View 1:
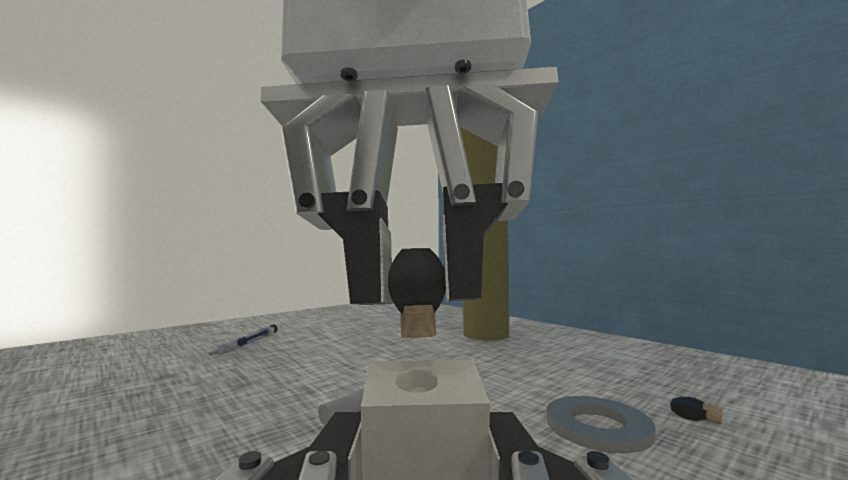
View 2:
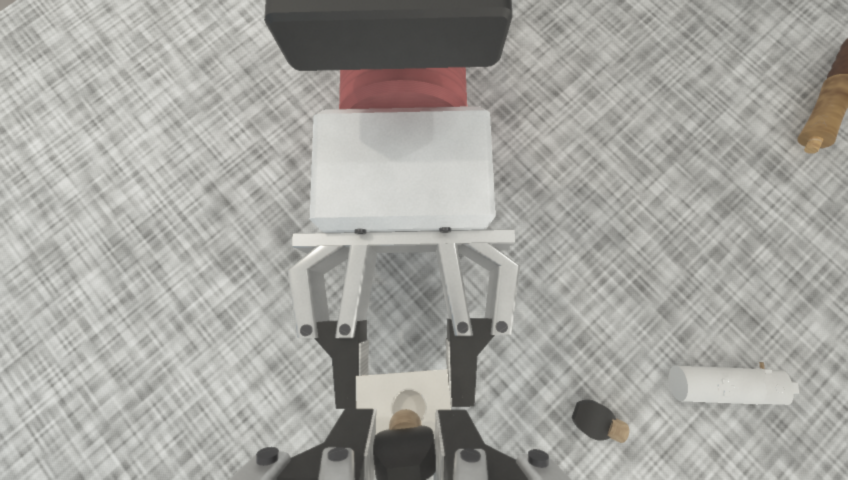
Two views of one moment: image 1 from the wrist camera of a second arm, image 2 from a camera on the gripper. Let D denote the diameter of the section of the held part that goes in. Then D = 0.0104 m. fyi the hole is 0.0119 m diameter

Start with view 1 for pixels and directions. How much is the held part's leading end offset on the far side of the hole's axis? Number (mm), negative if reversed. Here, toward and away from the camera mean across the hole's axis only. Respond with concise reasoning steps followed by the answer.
Tip at x=418, y=336, hole at x=417, y=380
Gap along the axis ≈ 11.3 mm
Pushed straight in, it lands at x=418, y=372
Its miss has a component of 7.6 px farther from the camera
Scale that way ≈ 1.79 px/mm
Offset = 7.6 / 1.79 = 4.2 mm
Answer: 4.2
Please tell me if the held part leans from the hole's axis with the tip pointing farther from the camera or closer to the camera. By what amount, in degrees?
closer, 21°
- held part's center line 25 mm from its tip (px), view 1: x=415, y=252
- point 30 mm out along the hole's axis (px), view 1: x=417, y=278
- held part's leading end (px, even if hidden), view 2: x=405, y=424
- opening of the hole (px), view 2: x=408, y=407
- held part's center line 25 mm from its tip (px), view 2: x=404, y=472
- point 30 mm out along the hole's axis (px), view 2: x=402, y=415
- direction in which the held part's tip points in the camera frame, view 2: [-0.03, -0.01, 1.00]
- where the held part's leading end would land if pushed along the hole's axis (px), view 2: x=407, y=421
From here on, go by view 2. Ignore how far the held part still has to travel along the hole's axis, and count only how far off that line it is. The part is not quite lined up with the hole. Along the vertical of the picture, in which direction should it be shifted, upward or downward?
Upward
